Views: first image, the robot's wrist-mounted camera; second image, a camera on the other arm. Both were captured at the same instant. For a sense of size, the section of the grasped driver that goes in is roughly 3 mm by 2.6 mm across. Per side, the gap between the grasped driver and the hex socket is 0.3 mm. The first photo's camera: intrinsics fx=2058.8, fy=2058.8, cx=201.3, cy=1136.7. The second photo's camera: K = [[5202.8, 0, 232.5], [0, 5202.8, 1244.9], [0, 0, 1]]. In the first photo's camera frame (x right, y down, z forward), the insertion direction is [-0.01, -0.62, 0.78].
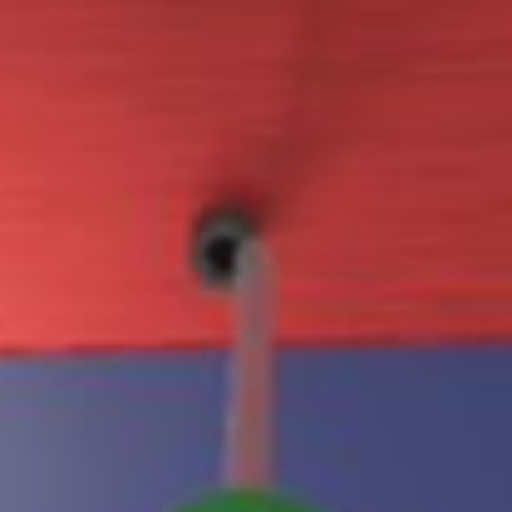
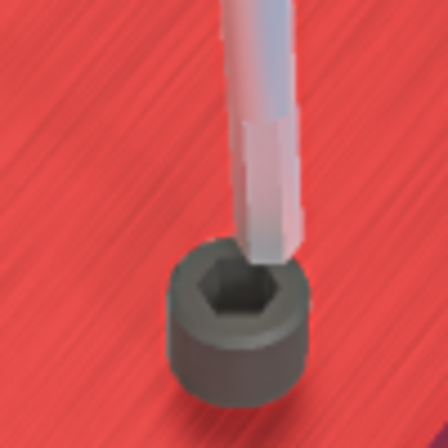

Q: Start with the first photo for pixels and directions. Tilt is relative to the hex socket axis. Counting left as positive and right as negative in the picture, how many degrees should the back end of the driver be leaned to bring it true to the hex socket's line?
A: -2°
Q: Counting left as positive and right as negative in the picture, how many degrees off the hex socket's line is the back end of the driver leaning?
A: 2°
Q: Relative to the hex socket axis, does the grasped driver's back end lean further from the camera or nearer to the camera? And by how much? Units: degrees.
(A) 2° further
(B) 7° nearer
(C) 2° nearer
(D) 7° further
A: C
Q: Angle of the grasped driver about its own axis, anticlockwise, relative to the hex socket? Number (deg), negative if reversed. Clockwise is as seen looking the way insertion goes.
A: 0
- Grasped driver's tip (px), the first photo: [253, 254]
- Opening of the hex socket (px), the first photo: [223, 255]
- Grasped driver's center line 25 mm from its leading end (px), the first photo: [251, 332]
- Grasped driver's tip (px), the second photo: [269, 243]
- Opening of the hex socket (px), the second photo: [238, 286]
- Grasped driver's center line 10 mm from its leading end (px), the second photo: [261, 96]
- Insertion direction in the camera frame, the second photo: [-0.01, 0.48, 0.88]
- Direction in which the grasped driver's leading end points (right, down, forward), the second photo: [0.04, 0.47, 0.88]
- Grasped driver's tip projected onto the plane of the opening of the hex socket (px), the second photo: [268, 246]
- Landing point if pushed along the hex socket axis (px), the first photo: [253, 253]
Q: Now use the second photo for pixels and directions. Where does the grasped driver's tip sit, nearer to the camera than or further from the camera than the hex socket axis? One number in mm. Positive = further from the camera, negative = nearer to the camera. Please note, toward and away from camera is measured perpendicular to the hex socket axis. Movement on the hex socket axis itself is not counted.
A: 2.3
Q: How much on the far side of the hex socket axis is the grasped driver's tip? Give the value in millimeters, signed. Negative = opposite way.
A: 2.3
